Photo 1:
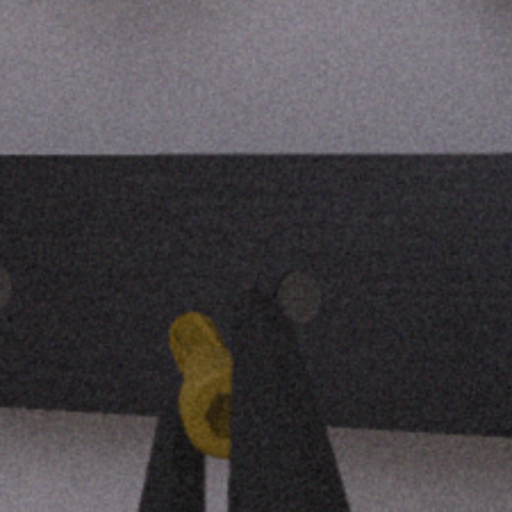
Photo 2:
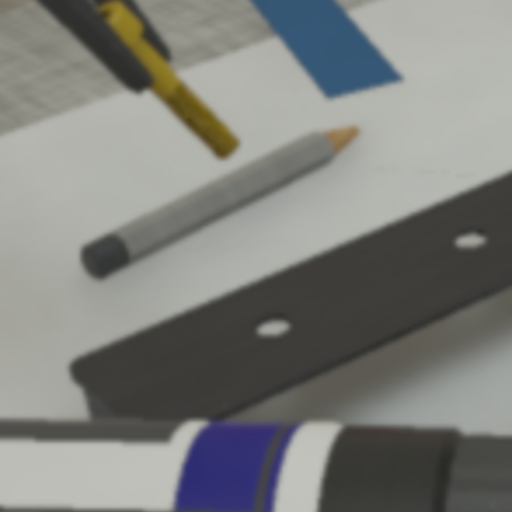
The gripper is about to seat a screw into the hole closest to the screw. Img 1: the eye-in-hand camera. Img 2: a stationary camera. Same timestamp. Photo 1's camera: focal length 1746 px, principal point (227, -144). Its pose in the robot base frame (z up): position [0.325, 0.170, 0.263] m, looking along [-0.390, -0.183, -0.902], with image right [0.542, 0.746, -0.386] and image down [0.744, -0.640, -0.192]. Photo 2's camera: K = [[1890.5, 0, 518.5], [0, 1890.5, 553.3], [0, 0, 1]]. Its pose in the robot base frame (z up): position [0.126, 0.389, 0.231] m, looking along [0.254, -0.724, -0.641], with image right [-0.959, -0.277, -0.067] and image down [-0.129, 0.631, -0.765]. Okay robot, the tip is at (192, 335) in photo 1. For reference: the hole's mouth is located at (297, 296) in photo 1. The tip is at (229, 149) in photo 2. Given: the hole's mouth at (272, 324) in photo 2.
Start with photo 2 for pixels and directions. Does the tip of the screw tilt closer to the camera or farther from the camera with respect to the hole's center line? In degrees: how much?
farther, 5 deg
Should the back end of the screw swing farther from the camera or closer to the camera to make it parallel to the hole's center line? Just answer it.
farther
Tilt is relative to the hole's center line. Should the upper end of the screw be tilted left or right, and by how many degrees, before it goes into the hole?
Right, 31 degrees
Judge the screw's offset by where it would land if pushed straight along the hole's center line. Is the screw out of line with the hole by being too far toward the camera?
No
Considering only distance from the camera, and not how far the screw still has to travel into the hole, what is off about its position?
It is too far from the camera
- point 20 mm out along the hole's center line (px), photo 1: (244, 302)
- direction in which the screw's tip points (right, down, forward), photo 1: [-0.13, 0.05, 0.99]
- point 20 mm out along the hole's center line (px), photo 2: (257, 240)
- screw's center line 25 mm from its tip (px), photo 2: (141, 60)
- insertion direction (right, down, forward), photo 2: [0.07, 0.76, 0.64]
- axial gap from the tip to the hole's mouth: 39.2 mm
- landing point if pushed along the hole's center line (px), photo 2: (260, 320)
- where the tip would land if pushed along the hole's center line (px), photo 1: (303, 320)
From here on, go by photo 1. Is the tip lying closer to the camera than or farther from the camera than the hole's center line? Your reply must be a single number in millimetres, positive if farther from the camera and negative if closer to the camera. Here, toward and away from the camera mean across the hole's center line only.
-0.5
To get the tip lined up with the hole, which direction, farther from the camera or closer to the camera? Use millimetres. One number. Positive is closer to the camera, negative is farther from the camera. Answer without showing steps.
-0.5
